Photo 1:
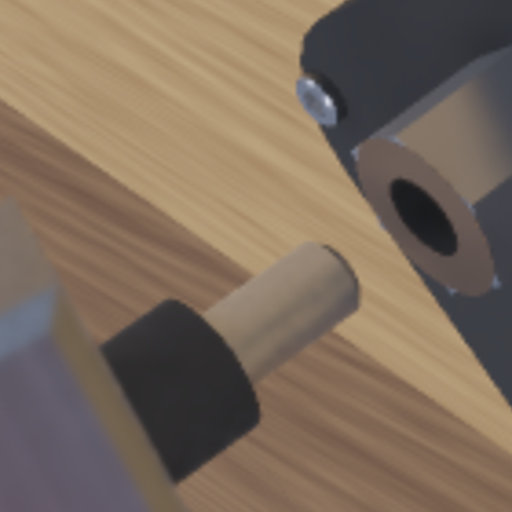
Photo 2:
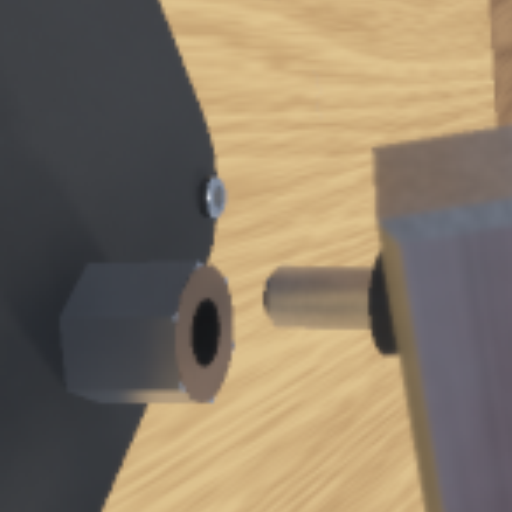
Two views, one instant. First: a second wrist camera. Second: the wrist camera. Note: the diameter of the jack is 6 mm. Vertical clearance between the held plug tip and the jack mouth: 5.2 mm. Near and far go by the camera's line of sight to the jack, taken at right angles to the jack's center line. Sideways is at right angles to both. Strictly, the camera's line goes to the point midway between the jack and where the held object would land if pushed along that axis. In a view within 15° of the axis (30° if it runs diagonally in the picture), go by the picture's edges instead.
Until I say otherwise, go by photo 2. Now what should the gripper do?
Move the held plug 0.0031 m toward the bottom of the picture and 0.0026 m to the near side. Then guide it straight in.
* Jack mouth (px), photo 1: (423, 216)
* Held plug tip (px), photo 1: (339, 270)
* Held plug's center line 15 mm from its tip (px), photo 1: (160, 398)
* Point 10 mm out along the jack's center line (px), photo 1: (306, 305)
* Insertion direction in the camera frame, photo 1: [0.81, -0.53, 0.26]
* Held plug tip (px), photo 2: (271, 296)
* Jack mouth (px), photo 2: (205, 332)
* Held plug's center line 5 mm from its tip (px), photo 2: (323, 297)
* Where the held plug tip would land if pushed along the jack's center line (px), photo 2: (219, 297)
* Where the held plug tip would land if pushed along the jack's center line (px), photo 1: (397, 225)
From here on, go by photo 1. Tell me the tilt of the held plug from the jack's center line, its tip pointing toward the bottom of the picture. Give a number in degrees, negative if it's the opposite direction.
1
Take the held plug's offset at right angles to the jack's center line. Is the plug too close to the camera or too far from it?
Too far
